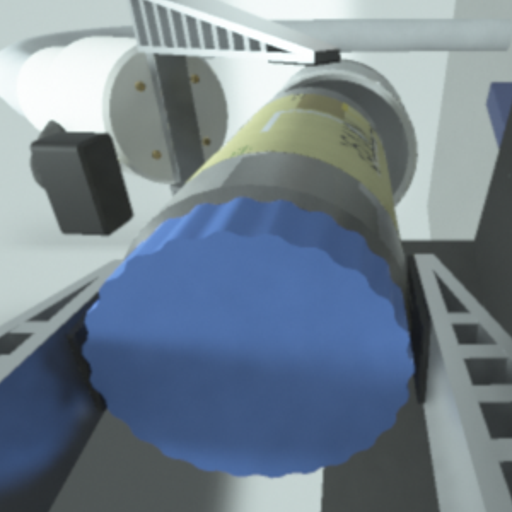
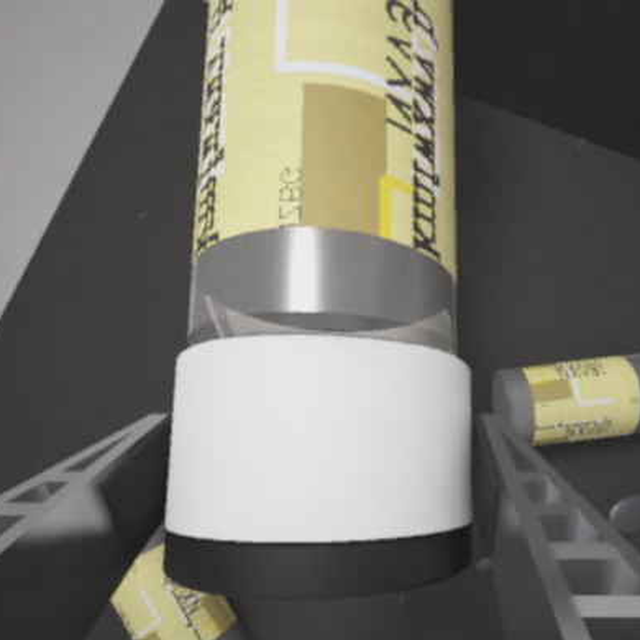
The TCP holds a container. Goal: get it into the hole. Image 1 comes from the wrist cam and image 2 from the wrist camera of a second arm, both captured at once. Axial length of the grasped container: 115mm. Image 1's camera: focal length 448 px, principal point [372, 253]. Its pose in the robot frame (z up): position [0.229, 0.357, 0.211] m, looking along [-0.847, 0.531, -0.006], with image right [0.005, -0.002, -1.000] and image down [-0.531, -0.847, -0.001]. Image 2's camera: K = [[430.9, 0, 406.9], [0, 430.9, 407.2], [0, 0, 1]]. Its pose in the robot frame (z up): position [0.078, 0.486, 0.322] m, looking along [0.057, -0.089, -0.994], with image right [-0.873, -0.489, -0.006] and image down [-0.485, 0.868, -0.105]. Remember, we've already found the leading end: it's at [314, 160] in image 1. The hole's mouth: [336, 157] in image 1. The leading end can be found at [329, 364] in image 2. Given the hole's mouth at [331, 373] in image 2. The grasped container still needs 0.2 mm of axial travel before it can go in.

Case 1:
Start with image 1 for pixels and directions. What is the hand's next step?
Shift the container 7.7 mm to the right and 2.9 mm toward the viewer. Then guide it straight in.
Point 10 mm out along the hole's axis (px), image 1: [335, 165]
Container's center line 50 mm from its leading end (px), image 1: [300, 212]
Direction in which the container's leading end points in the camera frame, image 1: [-0.03, -0.48, 0.88]
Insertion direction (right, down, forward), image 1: [-0.03, -0.48, 0.88]
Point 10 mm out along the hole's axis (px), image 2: [332, 331]
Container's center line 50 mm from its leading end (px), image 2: [334, 147]
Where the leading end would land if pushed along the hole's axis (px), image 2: [329, 365]
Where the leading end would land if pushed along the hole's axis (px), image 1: [315, 159]
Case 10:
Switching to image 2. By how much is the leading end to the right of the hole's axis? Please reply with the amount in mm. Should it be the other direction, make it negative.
-0.6
